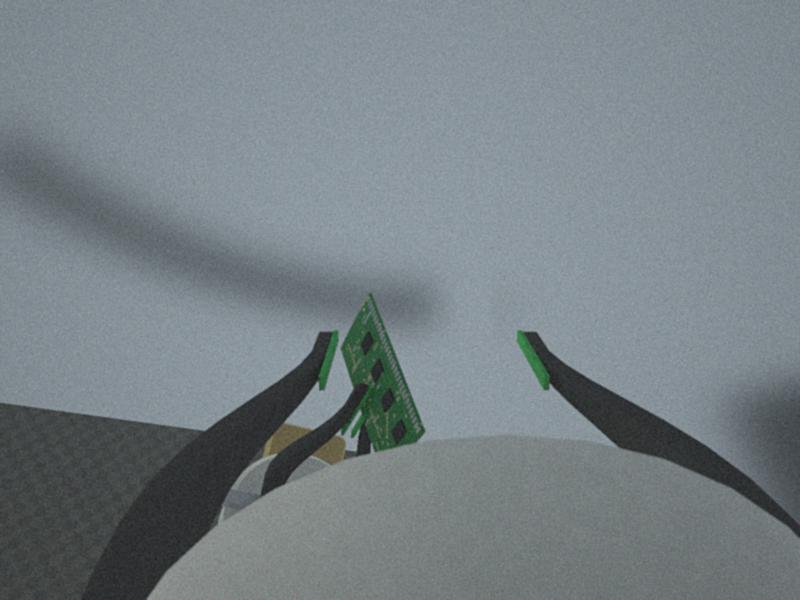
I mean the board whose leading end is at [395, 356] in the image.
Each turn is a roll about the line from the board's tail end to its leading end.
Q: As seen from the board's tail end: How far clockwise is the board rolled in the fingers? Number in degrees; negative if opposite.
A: 23

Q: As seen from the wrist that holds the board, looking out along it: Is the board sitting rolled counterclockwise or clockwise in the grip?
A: clockwise

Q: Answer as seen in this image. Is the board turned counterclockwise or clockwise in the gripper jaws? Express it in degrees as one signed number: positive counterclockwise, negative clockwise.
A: 23

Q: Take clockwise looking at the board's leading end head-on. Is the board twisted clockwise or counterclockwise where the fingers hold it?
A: counterclockwise
